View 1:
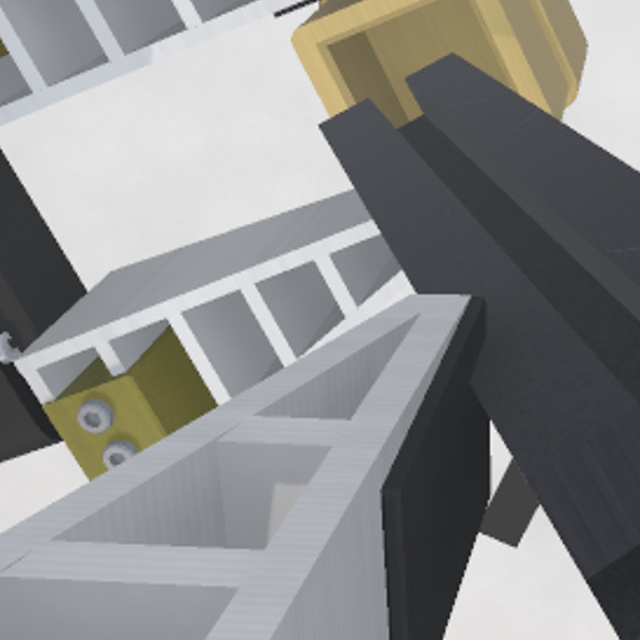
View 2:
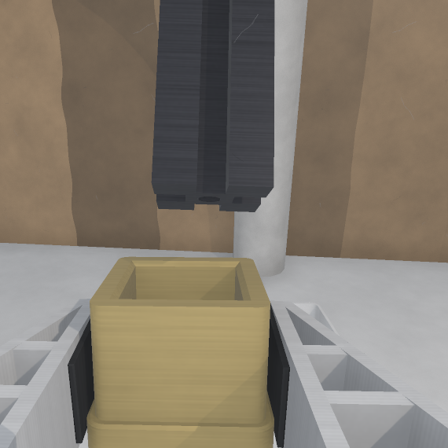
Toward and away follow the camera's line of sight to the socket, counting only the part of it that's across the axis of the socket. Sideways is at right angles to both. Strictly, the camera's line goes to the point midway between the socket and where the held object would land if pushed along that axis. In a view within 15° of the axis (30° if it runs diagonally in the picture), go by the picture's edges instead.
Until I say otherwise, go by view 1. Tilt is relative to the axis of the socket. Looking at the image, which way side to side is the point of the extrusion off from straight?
Left
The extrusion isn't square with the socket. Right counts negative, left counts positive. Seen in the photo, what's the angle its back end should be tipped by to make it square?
14°
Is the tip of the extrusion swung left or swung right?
It's swung left.
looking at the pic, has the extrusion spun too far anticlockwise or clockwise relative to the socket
anticlockwise
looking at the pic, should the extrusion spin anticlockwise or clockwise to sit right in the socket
clockwise
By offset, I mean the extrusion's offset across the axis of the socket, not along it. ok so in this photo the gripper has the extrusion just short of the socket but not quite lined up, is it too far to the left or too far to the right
too far to the right
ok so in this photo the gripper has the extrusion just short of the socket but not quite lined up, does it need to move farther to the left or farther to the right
farther to the left
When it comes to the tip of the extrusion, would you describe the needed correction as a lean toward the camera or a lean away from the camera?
Toward
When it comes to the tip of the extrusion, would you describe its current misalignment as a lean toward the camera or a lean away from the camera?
Away
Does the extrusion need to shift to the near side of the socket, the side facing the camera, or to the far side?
near
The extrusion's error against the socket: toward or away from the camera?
Away
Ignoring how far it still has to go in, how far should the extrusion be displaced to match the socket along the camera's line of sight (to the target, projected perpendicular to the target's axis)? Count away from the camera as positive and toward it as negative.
-3.1 mm
